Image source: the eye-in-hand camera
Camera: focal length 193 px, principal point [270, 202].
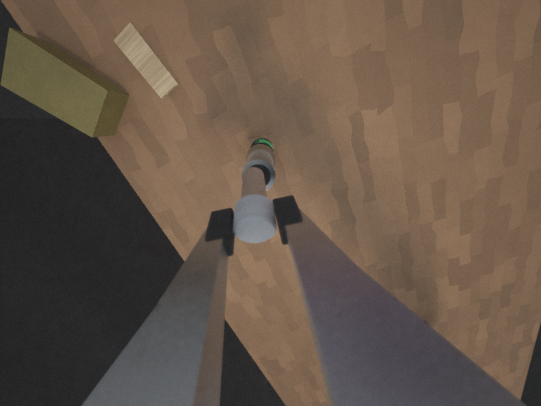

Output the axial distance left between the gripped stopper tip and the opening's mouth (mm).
2.4 mm
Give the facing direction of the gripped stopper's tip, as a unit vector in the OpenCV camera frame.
[-0.08, -0.70, 0.71]
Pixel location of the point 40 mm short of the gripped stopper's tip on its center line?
[255, 230]
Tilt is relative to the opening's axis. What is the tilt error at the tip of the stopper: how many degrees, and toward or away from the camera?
21° toward the camera
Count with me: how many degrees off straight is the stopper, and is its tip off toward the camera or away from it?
21 degrees, toward the camera.
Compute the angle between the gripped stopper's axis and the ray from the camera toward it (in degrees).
36°
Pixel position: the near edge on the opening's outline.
[260, 164]
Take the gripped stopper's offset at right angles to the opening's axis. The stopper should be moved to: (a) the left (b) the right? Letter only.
b
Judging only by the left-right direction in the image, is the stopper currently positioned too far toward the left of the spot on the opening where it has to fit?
Yes
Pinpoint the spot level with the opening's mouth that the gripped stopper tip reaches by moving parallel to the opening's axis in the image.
[253, 174]
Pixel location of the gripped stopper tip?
[253, 175]
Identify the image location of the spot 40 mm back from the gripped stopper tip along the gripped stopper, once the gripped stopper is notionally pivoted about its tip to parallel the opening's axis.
[247, 202]
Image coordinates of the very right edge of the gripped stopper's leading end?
[263, 176]
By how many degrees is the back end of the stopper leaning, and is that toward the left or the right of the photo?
7°, toward the right.
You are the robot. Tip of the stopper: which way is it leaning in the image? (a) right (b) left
b
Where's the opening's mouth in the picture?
[258, 176]
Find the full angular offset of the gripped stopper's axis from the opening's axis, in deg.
22°
